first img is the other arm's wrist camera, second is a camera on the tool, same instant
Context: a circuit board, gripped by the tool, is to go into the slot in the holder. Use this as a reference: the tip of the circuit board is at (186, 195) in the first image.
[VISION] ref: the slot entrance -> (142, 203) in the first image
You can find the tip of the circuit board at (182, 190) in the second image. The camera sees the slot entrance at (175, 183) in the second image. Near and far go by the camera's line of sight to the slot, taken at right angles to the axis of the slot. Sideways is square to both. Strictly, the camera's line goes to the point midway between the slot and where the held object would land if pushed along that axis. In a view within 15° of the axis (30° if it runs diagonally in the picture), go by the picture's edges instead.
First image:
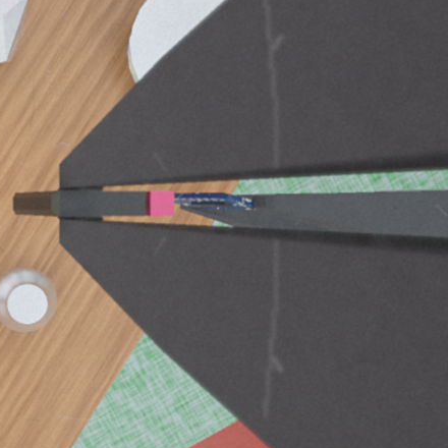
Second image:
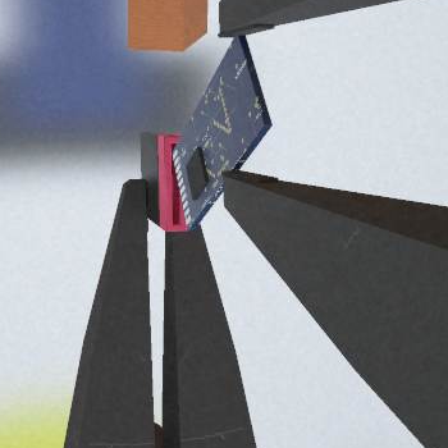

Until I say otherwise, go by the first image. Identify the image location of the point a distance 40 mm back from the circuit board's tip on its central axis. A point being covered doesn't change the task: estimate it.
(224, 204)
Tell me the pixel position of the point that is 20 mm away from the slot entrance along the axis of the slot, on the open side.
(202, 203)
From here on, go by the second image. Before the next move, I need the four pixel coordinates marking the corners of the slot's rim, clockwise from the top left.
(171, 143), (178, 143), (180, 223), (173, 224)
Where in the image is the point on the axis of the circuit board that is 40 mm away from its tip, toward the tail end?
(237, 103)
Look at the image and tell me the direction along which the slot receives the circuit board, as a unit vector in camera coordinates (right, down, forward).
[-0.15, 0.01, 0.99]
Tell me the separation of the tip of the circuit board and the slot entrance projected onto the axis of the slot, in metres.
0.014 m
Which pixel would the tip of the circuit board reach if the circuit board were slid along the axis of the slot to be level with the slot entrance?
(168, 184)
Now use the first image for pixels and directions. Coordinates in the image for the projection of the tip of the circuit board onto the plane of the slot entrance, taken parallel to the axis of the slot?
(142, 195)
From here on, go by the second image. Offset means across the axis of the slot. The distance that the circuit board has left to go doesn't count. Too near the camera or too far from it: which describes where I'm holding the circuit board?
Too near the camera.
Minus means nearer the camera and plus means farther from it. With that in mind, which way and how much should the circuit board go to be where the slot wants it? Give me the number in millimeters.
+2 mm
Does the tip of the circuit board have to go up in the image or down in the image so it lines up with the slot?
up
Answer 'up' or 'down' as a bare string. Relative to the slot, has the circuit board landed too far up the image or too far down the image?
down
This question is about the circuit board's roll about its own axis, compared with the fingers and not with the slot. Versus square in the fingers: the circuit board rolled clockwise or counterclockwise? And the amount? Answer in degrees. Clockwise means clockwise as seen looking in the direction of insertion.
clockwise, 1 deg
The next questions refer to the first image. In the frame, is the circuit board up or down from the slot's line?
It's up from the line in the frame.
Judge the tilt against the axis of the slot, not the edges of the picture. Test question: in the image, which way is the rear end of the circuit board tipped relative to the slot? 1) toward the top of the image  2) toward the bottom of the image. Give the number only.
2
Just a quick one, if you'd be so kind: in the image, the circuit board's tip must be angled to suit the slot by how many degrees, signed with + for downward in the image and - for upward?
+4°
